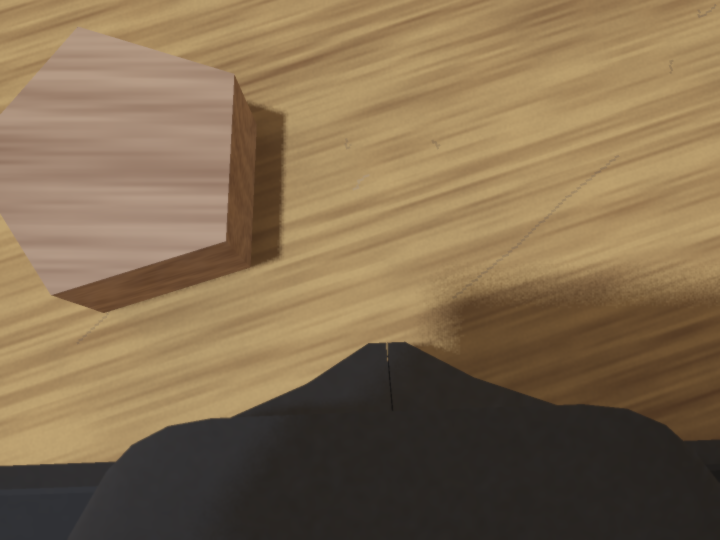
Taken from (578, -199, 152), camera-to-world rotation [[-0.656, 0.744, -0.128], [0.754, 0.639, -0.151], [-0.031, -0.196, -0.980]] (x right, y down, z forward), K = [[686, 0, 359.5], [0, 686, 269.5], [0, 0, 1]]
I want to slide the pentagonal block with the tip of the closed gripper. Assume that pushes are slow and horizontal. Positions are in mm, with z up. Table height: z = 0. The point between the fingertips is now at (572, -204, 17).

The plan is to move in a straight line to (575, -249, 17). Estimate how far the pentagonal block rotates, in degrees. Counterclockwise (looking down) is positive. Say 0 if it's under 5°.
0
